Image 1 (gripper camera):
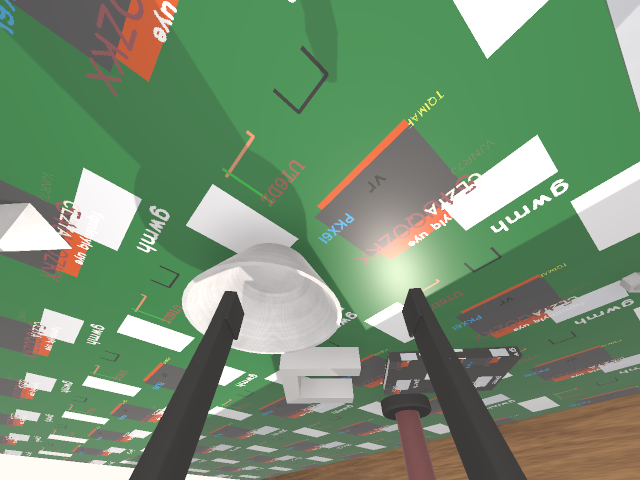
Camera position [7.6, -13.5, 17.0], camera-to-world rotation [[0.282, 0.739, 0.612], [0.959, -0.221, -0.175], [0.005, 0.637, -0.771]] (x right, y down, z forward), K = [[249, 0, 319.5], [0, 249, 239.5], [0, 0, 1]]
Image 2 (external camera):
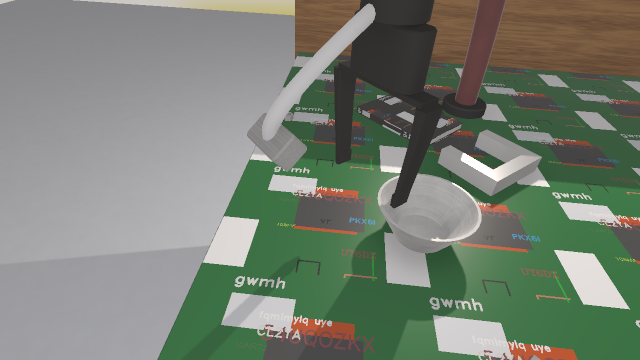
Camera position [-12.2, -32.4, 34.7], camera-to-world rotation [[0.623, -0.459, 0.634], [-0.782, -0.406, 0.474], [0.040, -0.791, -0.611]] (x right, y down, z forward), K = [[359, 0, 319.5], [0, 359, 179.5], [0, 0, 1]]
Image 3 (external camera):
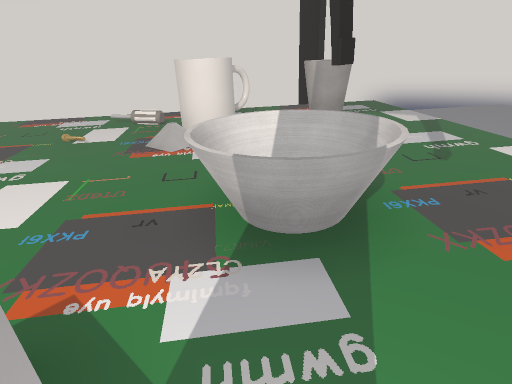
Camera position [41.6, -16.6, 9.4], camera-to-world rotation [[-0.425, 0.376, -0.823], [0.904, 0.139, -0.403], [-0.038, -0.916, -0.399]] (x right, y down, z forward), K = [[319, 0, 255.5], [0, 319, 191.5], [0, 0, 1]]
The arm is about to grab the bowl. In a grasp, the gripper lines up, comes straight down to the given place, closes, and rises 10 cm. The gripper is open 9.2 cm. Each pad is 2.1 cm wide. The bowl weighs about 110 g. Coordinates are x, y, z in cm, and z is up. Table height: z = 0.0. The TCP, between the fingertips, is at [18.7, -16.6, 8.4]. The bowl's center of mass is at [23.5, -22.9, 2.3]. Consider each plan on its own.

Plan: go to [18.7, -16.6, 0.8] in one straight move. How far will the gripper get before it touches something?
About 3.2 cm

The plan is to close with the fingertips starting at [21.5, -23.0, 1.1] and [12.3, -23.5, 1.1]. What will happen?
It swings in the fingers, since they grip too far from its center of mass.

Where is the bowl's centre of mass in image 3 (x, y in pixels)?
[291, 172]

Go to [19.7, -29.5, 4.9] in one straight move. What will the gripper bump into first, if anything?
Nothing

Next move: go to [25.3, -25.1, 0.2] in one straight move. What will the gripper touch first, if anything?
The bowl
